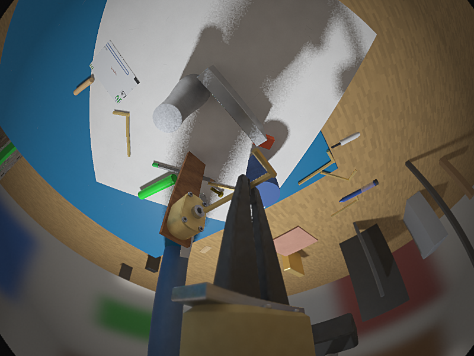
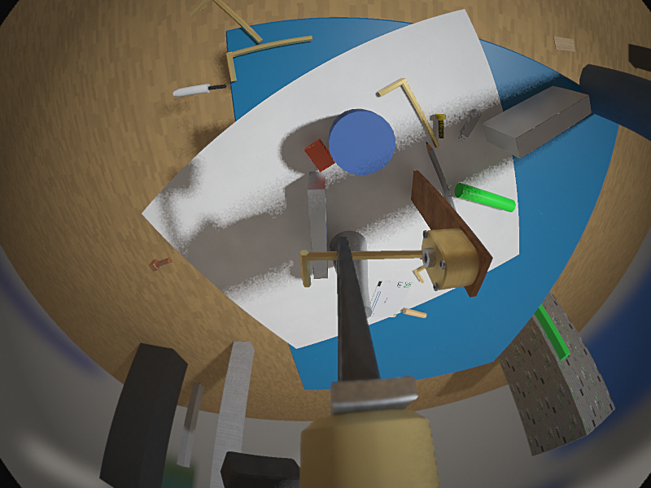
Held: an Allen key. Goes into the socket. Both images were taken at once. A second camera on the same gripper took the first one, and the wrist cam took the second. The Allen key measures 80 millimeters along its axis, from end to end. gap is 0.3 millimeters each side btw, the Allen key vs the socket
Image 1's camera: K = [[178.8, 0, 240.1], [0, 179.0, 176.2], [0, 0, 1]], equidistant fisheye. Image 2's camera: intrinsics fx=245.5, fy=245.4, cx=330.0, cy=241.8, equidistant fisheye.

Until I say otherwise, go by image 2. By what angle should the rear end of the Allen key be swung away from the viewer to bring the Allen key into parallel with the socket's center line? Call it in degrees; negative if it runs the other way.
+2.2
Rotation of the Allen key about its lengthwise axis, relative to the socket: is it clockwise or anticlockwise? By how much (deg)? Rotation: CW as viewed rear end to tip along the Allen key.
Can't tell exactly from this view: somewhere between 27.0° clockwise and 14.0° anticlockwise. A closer look or another angle would help.
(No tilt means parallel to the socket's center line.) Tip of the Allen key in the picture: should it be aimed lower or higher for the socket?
higher
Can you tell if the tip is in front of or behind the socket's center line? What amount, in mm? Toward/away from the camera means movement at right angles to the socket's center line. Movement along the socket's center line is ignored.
in front, 2.4 mm
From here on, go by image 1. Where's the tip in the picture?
[204, 210]
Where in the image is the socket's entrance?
[199, 210]
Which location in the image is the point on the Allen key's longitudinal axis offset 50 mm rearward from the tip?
[245, 188]
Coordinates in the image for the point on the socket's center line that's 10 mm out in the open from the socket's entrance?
[206, 206]
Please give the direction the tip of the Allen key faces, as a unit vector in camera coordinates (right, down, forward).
[-0.81, 0.48, 0.35]
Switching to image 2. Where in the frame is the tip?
[421, 254]
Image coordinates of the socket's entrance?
[425, 258]
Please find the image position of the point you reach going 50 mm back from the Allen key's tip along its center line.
[347, 255]
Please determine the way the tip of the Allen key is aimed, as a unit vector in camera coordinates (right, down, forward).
[1.00, -0.01, 0.02]
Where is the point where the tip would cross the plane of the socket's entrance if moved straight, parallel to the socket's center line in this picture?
[426, 253]
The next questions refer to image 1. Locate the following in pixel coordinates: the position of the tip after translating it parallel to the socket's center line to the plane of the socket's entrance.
[202, 212]
